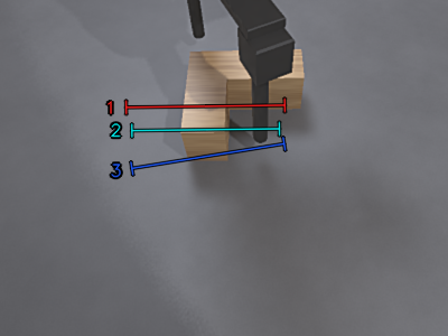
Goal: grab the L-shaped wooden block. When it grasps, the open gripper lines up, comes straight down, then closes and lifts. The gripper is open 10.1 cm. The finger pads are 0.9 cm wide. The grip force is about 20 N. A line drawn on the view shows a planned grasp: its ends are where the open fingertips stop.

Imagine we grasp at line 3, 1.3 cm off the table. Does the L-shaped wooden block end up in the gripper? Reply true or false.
false
